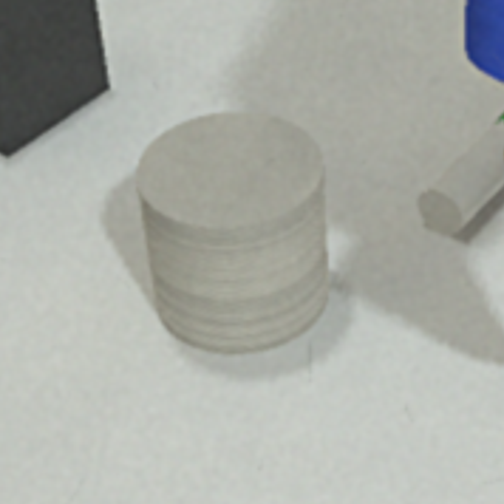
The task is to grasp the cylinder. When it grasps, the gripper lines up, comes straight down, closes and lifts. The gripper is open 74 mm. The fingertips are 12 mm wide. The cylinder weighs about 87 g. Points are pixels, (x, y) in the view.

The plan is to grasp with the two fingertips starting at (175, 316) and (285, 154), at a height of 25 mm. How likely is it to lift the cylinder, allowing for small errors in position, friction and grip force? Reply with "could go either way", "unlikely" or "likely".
likely
